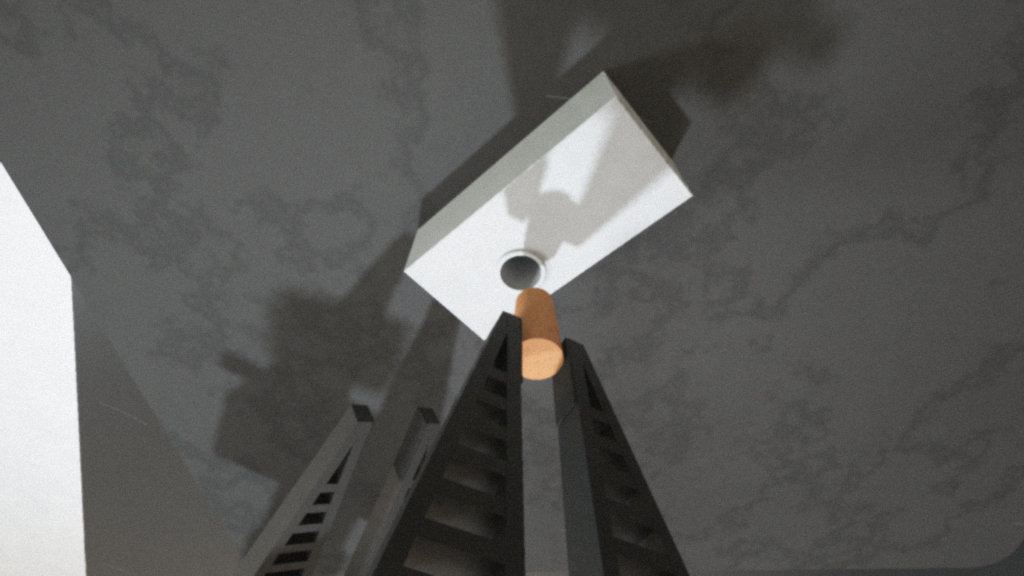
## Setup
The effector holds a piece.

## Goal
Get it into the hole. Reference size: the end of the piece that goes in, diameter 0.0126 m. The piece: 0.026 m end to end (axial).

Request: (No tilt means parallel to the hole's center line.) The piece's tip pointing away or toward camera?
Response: away

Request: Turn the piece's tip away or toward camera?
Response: toward

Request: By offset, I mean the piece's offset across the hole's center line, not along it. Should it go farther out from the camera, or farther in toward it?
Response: Farther out from the camera, 0.7 mm.

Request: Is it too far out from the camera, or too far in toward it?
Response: Too far in toward the camera, 0.7 mm.
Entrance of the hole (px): (520, 273)
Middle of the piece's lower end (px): (534, 303)
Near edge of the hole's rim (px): (520, 255)
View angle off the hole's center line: 33°
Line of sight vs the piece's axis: 33°
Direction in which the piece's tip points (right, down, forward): [0.02, -0.52, 0.85]
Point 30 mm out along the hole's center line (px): (520, 332)
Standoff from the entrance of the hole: 17.4 mm
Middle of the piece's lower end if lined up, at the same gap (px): (520, 305)
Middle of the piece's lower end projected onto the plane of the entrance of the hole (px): (533, 271)
